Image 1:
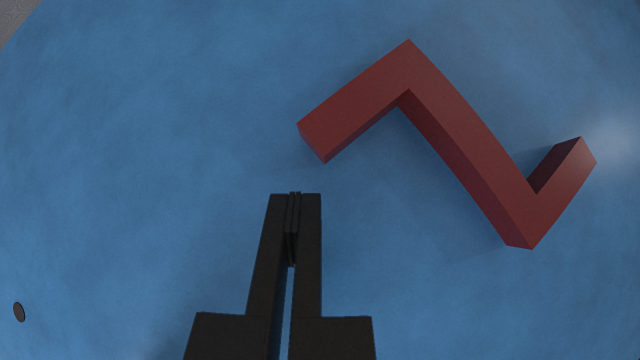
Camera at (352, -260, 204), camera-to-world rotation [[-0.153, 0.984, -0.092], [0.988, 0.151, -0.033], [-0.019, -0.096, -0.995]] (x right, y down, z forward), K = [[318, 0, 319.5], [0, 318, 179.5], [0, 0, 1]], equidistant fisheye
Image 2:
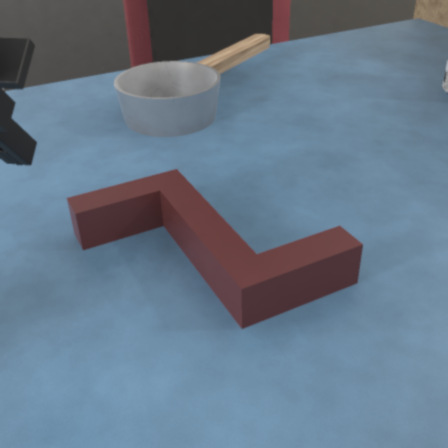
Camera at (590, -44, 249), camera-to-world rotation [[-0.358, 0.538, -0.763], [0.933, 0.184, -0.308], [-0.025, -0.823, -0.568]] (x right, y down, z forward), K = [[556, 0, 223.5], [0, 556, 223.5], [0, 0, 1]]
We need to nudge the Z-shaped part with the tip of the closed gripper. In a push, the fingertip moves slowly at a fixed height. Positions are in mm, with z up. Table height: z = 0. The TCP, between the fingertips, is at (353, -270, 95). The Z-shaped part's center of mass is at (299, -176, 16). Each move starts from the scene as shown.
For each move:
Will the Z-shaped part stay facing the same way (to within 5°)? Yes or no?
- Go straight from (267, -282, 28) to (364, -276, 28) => No
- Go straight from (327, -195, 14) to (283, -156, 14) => No
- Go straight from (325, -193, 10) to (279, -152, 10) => No
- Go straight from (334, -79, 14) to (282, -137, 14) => No
